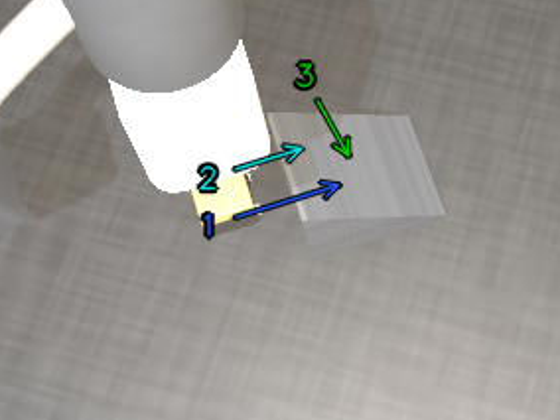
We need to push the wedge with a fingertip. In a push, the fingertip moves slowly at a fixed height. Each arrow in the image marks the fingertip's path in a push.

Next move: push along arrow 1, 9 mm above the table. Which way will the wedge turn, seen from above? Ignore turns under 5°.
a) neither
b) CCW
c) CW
a
